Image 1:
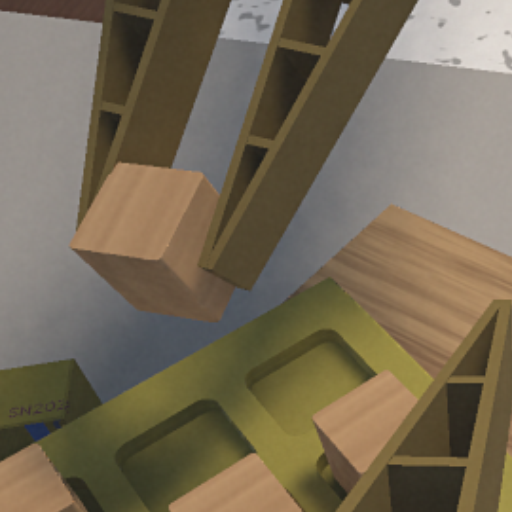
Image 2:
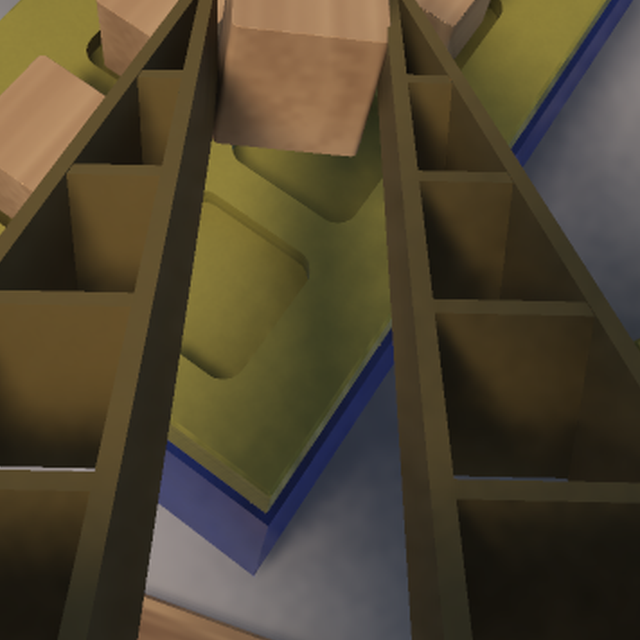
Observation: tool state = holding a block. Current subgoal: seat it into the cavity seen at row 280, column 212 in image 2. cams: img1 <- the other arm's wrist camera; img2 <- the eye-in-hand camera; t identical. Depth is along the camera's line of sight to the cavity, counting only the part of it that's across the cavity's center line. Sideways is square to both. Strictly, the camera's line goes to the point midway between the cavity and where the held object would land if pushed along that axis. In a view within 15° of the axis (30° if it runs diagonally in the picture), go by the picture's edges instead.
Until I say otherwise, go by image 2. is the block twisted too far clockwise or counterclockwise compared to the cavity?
counterclockwise
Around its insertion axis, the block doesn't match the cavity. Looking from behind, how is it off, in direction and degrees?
Counter-clockwise by 33°
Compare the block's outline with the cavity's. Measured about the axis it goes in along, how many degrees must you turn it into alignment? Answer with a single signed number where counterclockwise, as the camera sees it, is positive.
-33 degrees
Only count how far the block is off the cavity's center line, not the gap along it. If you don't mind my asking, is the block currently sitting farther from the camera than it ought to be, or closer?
farther
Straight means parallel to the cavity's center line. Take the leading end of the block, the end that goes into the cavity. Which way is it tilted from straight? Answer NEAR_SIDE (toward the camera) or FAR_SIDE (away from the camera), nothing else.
NEAR_SIDE
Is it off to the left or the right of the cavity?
right
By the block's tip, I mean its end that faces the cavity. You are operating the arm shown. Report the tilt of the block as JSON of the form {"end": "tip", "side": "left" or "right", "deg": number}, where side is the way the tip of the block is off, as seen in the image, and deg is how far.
{"end": "tip", "side": "left", "deg": 4}
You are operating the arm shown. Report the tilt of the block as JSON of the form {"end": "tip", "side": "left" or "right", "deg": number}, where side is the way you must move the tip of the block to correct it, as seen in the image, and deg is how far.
{"end": "tip", "side": "right", "deg": 4}
